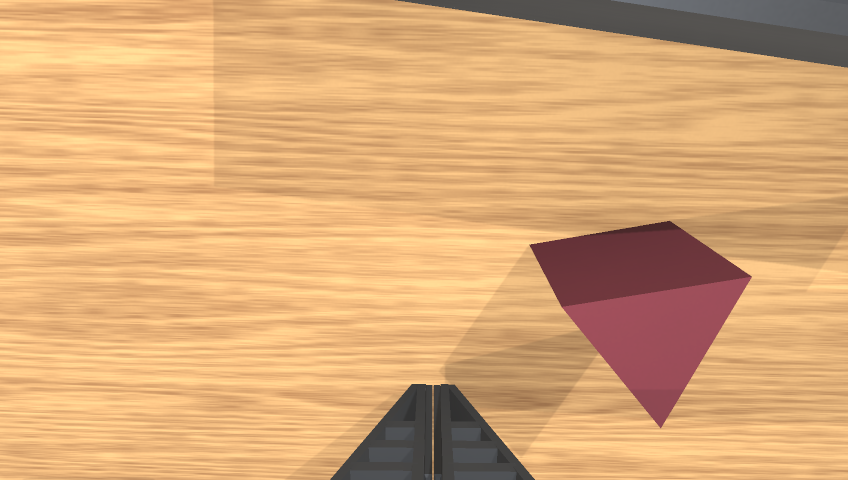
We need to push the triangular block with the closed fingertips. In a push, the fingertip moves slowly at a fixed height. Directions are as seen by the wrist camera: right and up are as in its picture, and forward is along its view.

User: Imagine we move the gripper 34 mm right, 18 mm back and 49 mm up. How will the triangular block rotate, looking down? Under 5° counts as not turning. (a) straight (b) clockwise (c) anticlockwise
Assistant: b

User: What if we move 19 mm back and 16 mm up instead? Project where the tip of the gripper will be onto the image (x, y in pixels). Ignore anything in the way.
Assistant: [434, 367]
